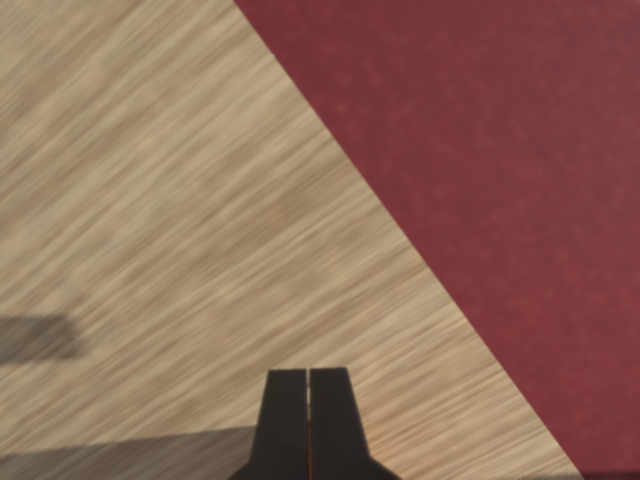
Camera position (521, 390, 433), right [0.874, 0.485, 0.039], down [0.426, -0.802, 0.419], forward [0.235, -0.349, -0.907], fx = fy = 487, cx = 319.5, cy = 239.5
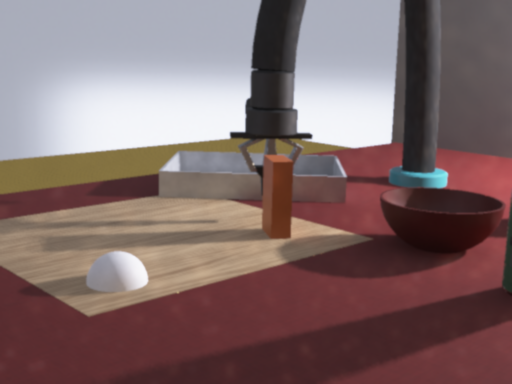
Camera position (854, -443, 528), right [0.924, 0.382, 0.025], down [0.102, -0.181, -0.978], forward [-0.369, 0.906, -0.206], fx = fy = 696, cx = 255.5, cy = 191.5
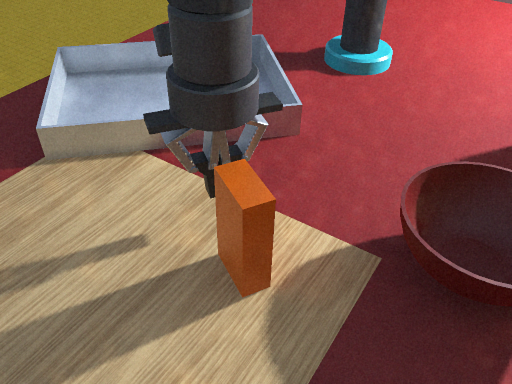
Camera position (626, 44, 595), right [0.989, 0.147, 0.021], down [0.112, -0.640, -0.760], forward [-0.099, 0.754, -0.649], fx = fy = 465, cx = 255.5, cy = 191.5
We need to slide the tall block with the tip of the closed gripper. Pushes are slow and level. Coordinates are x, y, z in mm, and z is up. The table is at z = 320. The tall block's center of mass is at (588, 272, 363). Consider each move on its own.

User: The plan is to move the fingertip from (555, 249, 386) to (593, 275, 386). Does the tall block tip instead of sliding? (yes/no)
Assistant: yes

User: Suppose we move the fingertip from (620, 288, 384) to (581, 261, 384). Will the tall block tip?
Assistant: Yes

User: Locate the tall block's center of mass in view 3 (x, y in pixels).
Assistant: (243, 229)
